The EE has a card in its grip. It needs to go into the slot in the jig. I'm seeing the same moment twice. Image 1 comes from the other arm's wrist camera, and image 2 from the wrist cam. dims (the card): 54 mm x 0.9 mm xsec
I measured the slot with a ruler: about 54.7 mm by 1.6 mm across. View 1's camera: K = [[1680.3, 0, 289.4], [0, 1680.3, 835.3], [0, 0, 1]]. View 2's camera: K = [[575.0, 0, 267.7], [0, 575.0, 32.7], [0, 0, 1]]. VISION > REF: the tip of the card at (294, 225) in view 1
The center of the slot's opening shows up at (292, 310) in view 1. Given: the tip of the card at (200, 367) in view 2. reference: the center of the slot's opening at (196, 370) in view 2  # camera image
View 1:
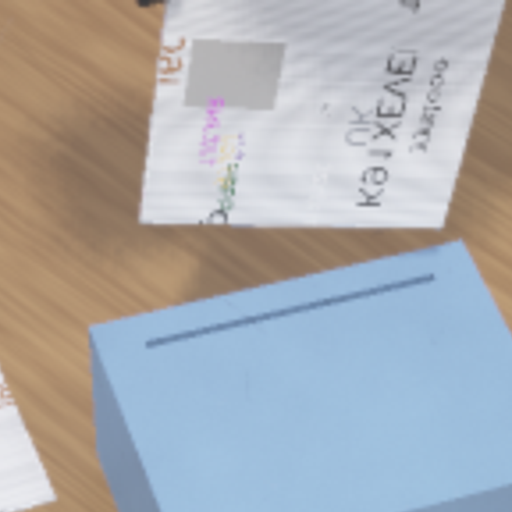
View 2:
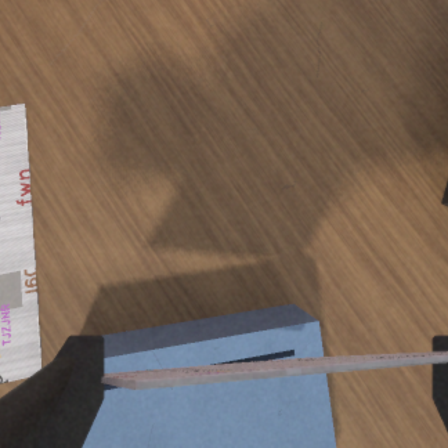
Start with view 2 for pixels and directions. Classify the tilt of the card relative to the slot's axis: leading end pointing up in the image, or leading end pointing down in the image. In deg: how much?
12 deg down
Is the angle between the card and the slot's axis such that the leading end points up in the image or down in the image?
down
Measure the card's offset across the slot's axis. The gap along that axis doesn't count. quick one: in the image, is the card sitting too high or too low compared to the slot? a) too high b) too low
a
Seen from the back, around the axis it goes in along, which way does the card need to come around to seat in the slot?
Counterclockwise
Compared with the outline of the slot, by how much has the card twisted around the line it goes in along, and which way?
Clockwise, 6°.
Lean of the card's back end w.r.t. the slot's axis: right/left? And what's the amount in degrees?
10 deg right
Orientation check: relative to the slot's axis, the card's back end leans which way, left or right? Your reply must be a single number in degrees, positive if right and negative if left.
10
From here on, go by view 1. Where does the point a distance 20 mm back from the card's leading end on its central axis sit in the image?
(317, 113)
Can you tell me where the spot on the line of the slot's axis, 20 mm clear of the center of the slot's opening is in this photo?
(300, 225)
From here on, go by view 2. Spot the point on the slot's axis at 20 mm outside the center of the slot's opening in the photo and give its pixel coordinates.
(199, 391)
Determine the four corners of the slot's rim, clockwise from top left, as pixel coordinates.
(94, 385), (291, 349), (292, 356), (94, 392)
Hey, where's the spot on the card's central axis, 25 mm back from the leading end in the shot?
(227, 367)
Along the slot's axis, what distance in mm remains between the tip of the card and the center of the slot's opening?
16 mm
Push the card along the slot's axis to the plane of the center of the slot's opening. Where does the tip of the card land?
(197, 353)
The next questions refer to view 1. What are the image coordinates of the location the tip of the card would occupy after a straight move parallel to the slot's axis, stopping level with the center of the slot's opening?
(288, 293)
